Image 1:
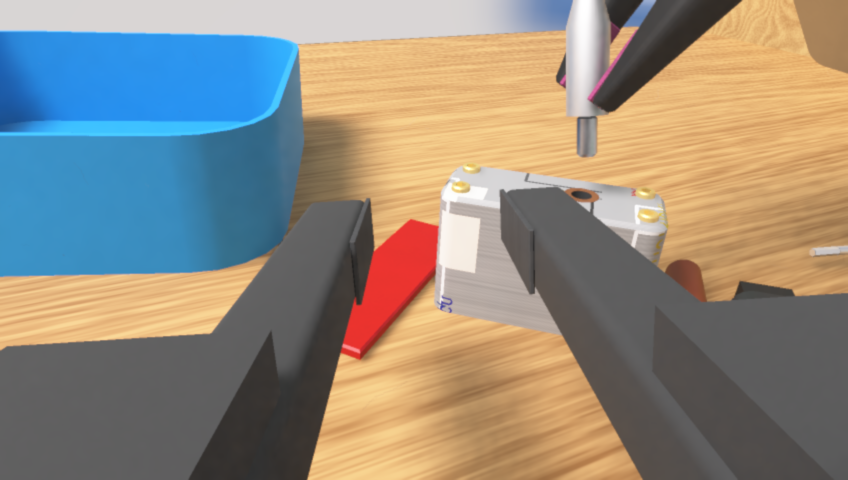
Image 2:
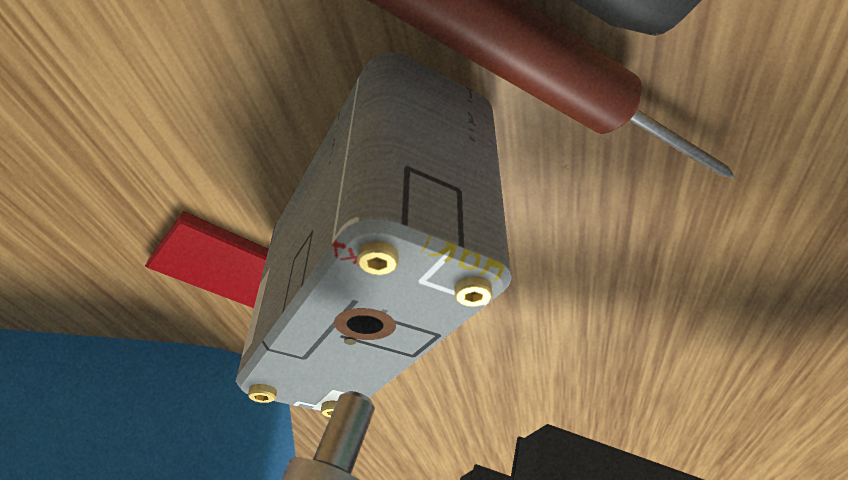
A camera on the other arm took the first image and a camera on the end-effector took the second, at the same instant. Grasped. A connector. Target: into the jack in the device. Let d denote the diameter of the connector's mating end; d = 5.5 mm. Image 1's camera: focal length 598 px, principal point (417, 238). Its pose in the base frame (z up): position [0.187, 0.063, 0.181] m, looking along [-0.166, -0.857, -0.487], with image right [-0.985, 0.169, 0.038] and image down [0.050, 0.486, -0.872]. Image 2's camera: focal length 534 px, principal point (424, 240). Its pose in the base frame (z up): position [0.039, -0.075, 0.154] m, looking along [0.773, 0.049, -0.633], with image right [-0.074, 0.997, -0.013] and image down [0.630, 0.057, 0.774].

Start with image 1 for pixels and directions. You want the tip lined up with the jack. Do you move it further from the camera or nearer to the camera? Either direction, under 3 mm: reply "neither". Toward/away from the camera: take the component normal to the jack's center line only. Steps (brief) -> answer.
Image 1: tip at (586, 156), jack at (581, 195)
Image 2: tip at (359, 397), jack at (365, 324)
Let g be the gap along the axis, d the offset away from image 1's camera, and s the offset to the right in image 1
s ≈ -0.5 mm
In image 1 it looks 10.5 mm out along the axis: 0.92 g + 0.4 d = 10.5
In image 2 it looks 0.1 mm across the axis (right is positive): -0.91 d + 0.41 s = 0.1
Solving: g = 11.6 mm, d = -0.3 mm
Answer: neither

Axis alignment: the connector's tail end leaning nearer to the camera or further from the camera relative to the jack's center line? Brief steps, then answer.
If it were straight, the connector would be seen about 70° from end-on
It's seen about 83° from end-on
Its tail end leans 83 - 70 = 13° further from the camera, so its tip points nearer to the camera
Answer: further

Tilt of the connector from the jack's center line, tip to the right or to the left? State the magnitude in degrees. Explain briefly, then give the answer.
Tip at (586, 156)
30 mm back along its center line: (588, 40)
If it were straight, that would be at (608, 42)
The difference has a component of 20.6 px to the left
At about 4.07 px/mm, that's 20.6 / 4.07 = 5.1 mm
Its tail end leans asin(5.1 / 30) = 10° that way, so its tip points to the right
Answer: right, 10°
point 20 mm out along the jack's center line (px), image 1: (594, 126)
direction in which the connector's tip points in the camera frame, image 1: [0.06, 0.97, 0.24]
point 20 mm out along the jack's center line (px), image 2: (352, 455)
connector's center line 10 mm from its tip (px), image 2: (331, 466)
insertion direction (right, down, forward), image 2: [0.01, -0.77, 0.63]
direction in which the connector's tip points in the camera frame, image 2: [0.29, -0.76, 0.59]
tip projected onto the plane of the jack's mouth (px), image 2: (365, 326)
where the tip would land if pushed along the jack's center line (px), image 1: (579, 195)

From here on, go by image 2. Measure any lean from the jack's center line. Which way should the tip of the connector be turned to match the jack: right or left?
Left

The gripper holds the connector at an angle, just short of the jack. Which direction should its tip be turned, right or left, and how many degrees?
Left, 16 degrees
